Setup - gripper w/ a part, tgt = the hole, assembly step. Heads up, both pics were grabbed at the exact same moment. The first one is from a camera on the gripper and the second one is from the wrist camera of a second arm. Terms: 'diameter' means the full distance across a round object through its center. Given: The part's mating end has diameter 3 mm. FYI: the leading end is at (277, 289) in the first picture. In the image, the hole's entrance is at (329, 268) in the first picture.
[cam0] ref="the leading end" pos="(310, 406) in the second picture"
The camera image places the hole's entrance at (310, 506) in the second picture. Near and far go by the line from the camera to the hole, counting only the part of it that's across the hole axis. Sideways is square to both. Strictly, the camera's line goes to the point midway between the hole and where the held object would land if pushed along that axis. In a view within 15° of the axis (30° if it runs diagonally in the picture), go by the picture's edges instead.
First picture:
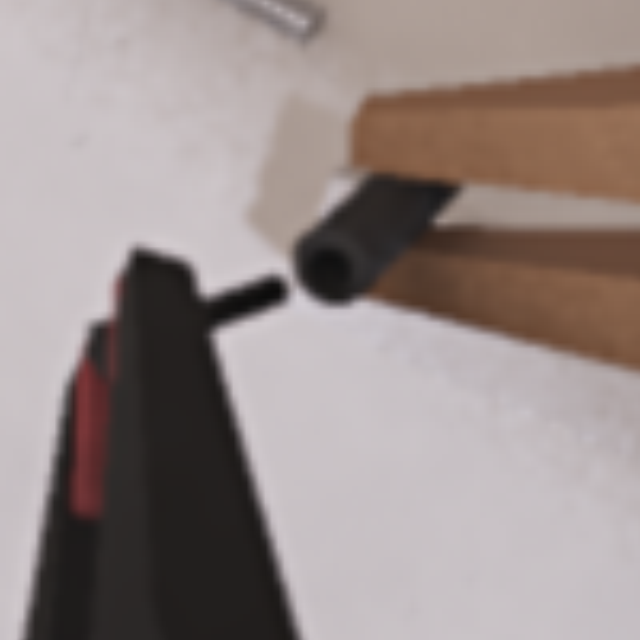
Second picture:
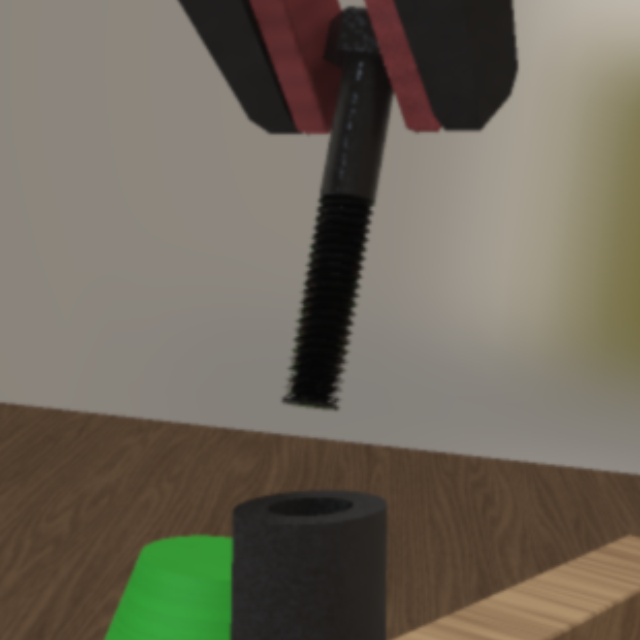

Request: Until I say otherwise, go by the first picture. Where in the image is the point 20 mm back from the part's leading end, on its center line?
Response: (110, 349)
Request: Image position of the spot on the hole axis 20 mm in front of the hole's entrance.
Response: (220, 371)
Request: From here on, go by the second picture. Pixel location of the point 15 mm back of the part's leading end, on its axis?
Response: (361, 118)
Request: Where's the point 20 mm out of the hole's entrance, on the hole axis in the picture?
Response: (316, 90)
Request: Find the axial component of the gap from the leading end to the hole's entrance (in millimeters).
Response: 4.3 mm
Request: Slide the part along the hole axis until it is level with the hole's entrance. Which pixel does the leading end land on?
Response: (309, 494)
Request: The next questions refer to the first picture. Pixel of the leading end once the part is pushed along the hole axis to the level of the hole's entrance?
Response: (299, 269)
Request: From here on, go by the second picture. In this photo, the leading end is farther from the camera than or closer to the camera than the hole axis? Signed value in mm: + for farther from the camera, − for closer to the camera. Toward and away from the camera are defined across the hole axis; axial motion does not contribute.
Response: 2.8
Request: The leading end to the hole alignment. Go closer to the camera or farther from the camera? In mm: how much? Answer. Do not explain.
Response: closer, 2.8 mm
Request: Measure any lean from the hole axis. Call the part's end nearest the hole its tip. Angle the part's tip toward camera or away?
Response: away
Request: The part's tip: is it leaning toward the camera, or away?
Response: toward
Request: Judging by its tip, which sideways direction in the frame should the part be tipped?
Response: Right
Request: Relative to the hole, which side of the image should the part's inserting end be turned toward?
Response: Right
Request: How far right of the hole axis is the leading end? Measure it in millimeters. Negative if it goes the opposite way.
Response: -0.1
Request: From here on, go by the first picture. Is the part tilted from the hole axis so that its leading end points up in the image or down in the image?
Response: down
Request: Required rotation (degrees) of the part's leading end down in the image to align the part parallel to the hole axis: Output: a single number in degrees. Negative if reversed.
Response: -14
